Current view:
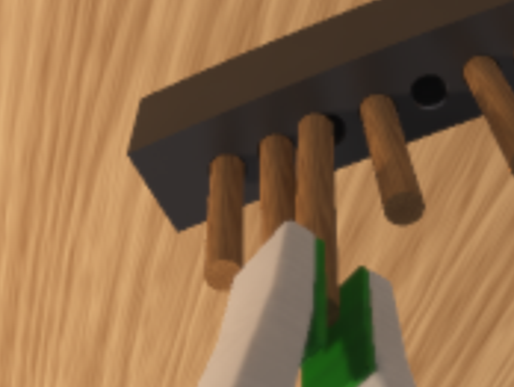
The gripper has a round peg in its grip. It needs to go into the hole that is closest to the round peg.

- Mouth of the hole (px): [326, 130]
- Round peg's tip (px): [315, 128]
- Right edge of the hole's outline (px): [344, 128]
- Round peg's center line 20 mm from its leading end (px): [315, 171]
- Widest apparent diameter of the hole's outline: 35 px
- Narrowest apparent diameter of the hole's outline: 30 px
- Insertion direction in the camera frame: [-0.06, -0.65, 0.75]
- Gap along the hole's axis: 0.4 mm
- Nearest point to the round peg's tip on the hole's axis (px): [326, 131]
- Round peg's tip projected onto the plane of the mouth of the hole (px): [315, 127]
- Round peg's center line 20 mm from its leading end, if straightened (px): [321, 171]
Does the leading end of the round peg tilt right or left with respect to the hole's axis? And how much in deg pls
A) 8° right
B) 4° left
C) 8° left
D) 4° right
D
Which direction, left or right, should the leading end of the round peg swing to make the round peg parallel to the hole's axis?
Left
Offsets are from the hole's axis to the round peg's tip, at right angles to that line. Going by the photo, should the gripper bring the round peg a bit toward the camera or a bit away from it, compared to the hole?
A bit away from the camera, 1.3 mm.
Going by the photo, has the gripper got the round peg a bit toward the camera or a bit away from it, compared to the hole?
A bit toward the camera, 1.3 mm.
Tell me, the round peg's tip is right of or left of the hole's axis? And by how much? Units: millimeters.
2.6 mm left
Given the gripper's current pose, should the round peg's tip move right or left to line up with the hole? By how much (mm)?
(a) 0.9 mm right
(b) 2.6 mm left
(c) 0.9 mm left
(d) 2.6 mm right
d
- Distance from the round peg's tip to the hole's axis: 2.9 mm
